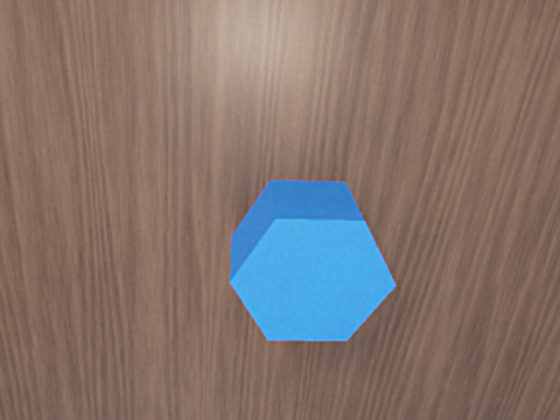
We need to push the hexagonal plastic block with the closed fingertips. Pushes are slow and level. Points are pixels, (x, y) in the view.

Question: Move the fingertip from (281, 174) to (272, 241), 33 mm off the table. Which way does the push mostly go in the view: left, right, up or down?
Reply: down

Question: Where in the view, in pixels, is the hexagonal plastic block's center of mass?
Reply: (307, 259)

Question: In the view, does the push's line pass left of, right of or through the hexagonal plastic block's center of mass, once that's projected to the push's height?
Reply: Left of it

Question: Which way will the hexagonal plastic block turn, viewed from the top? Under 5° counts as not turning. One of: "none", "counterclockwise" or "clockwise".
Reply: counterclockwise
